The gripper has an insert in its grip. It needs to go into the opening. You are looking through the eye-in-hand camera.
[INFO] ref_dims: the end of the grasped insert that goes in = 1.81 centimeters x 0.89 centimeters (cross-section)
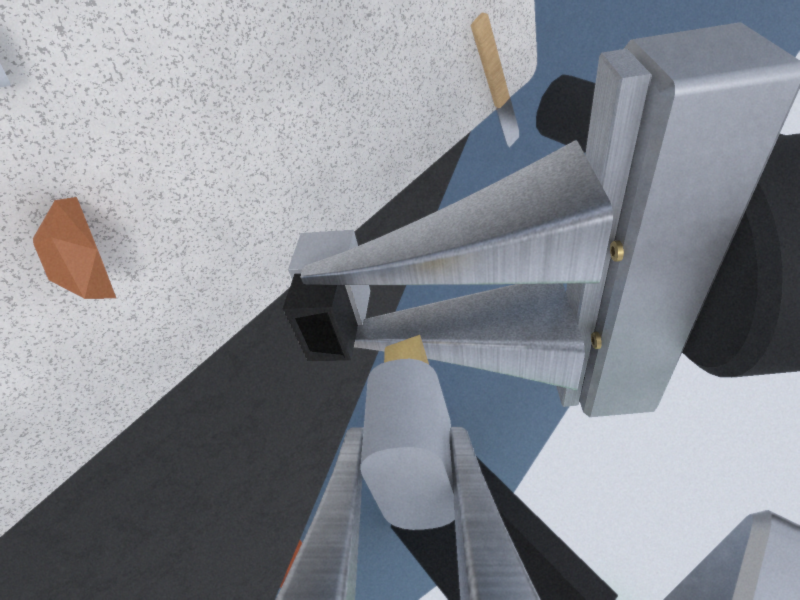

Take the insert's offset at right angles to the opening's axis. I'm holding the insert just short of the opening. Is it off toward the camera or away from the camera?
It's off toward the camera.
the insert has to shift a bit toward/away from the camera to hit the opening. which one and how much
away, 11.7 mm
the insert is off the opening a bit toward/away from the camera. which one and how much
toward, 11.7 mm
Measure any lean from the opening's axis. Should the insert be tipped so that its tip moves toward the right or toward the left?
Its tip should move toward the right.
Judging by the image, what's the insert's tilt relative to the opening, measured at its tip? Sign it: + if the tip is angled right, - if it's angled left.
-3°
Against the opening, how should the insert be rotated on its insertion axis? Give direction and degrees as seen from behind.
Clockwise 6°
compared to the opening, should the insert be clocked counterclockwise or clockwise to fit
clockwise
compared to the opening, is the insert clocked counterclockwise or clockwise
counterclockwise
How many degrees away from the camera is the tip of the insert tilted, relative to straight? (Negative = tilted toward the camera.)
10°
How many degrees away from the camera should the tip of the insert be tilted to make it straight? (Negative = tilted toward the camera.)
-10°
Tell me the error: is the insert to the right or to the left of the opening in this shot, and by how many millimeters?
To the right, 24.5 millimeters
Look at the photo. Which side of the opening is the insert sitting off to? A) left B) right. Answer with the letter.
B
